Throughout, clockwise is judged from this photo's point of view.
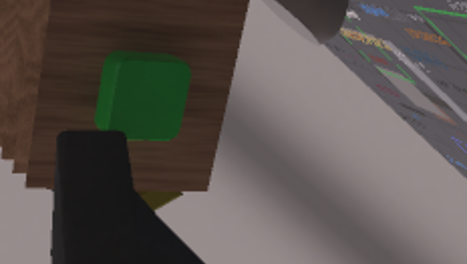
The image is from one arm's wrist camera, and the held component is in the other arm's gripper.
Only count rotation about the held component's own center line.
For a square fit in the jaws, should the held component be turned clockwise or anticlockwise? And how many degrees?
32° anticlockwise

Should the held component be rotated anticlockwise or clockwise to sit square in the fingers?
Anticlockwise
